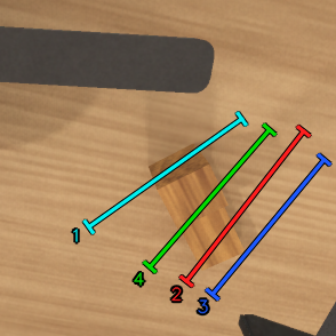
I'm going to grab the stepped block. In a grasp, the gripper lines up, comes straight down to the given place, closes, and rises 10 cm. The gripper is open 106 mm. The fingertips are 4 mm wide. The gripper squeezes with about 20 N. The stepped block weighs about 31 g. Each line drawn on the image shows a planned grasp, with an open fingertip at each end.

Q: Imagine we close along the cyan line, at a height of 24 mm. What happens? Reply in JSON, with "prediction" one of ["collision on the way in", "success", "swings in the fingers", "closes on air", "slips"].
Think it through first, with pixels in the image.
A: Open fingertips: [88, 226] and [241, 118]
Way in: clear.
The fingers overlap it by 15 mm from their tips.
Width at the pads: 29 mm
Once gripped, the pads press on it about 15° from head-on.
Weight: about 31 g
Center of mass: [193, 200], 29 mm horizontally from the middle of where it's gripped
The pads can hold that.
Answer: {"prediction": "success"}
